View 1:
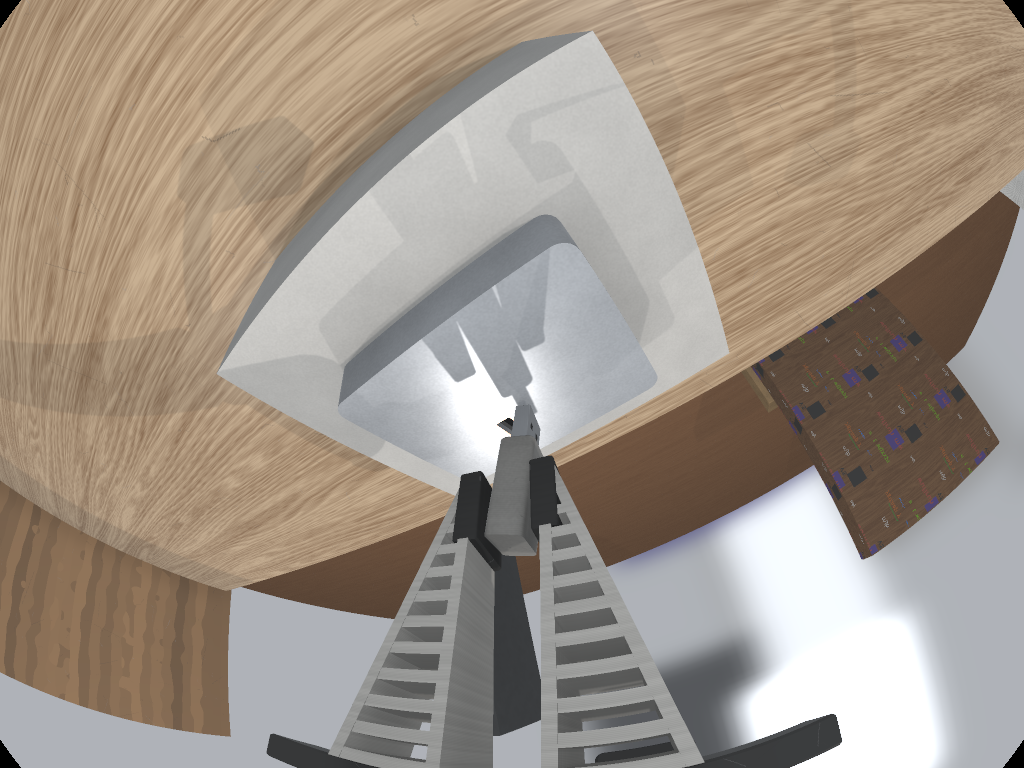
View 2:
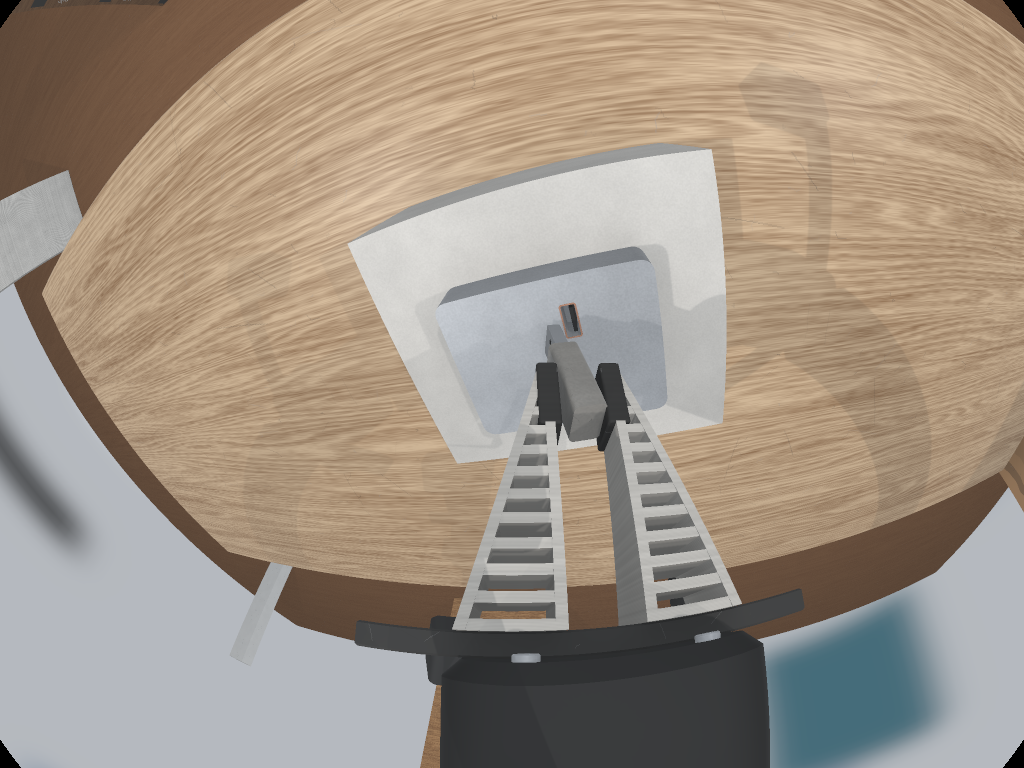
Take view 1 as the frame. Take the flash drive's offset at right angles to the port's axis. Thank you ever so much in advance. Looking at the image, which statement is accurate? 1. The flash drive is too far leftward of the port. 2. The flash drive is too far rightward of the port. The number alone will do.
2
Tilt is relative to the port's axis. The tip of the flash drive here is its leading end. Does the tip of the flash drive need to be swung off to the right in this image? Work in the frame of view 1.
No.
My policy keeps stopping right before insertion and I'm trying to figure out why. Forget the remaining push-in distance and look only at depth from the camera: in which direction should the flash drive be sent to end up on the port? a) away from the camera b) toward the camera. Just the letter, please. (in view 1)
a
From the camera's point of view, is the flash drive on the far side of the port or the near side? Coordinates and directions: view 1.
The near side
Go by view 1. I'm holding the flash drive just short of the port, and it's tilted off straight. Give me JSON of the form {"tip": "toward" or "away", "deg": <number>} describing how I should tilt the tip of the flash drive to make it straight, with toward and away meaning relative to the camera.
{"tip": "toward", "deg": 4.0}
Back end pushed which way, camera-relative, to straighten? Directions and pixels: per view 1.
Away from the camera.
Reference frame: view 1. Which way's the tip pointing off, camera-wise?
Away from the camera.
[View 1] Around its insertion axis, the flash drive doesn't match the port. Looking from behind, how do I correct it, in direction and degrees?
Counter-clockwise by 17.5°
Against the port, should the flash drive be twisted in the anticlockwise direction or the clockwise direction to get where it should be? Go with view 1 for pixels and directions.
anticlockwise
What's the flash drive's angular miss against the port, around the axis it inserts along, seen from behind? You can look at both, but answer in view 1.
17.5 degrees clockwise
